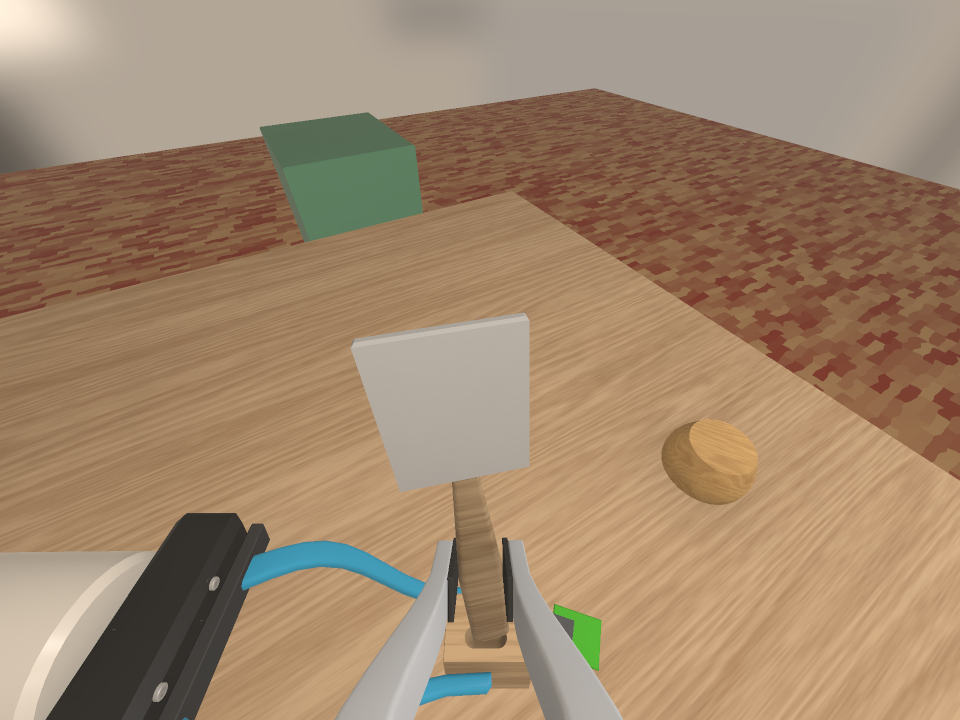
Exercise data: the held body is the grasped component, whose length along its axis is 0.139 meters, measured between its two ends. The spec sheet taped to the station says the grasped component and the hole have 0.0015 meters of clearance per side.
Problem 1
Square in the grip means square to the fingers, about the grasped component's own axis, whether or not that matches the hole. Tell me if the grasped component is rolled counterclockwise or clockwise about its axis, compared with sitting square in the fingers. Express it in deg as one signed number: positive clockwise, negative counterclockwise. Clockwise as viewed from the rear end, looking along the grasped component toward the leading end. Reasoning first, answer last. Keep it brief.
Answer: Across its leading end, its midline runs from [480, 637] to [502, 632]
Square in the fingers, that would run from [480, 635] to [502, 634]
So it's rolled about 10° counterclockwise
So: -10
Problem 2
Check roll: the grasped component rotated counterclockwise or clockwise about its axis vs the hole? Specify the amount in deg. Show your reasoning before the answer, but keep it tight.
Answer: Across its leading end, its midline runs from [480, 637] to [502, 632]
Matched to the hole, that would run from [480, 635] to [502, 634]
So it's rolled about 10° counterclockwise
So: Counterclockwise, 10°
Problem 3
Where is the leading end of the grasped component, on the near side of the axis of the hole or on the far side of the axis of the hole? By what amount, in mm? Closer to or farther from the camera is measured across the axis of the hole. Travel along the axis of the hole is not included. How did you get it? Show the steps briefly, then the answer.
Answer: Leading end at [491, 635], hole at [485, 637]
Gap along the axis ≈ 9.2 mm
Pushed straight in, it lands at [491, 643]
Its miss has a component of 6.2 px to the near side
Scale that way ≈ 2.98 px/mm
Offset = 6.2 / 2.98 = 2.1 mm
So: Near side, 2.1 mm
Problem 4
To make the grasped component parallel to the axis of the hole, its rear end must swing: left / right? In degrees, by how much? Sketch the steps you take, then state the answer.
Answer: Leading end at [491, 635]
50 mm back along its center line: [481, 574]
If it were straight, that would be at [492, 574]
The difference has a component of 11.2 px left
At about 3.21 px/mm, that's 11.2 / 3.21 = 3.5 mm
Its rear end leans asin(3.5 / 50) = 4° that way, so its leading end points right
So: Right, 4°
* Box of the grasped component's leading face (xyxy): [480, 629, 502, 641]
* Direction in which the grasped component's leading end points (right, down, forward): [0.08, 0.82, 0.57]
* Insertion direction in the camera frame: [0.01, 0.82, 0.57]
